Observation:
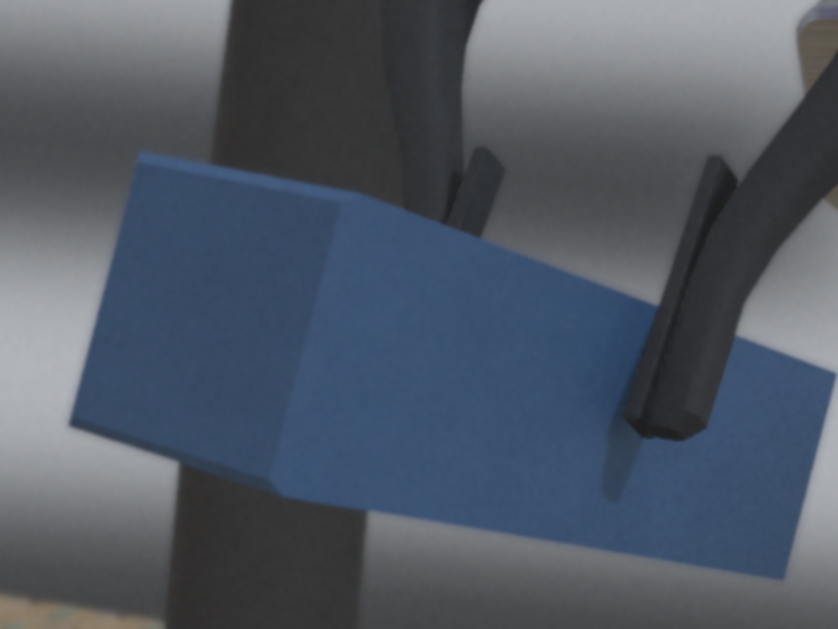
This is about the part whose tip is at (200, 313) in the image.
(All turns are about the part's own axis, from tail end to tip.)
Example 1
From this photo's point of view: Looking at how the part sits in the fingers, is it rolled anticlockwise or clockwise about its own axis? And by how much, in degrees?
Clockwise, 6.1°

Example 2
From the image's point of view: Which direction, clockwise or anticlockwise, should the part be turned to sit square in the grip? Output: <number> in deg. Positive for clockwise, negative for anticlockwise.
-6.1
